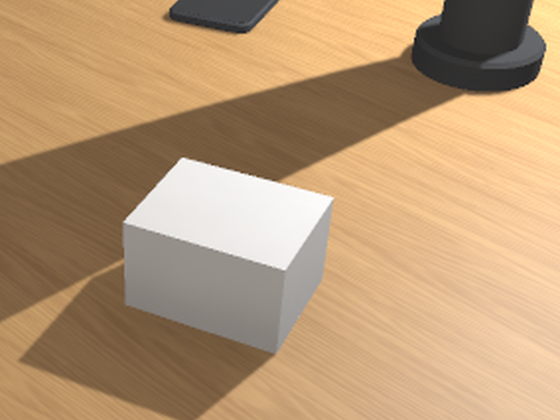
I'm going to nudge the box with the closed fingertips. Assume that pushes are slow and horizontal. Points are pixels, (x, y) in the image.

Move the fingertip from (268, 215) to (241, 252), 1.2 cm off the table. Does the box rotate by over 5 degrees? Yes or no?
No
